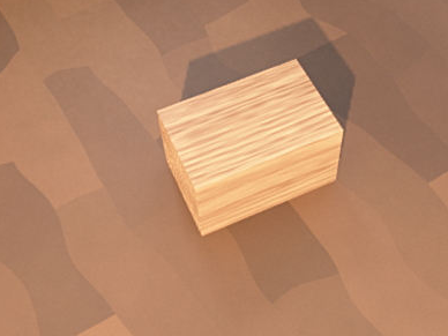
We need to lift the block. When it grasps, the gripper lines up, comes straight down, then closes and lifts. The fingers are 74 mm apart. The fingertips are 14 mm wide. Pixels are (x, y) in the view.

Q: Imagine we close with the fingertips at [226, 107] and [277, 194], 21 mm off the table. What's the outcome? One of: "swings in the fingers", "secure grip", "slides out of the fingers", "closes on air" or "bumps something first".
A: secure grip
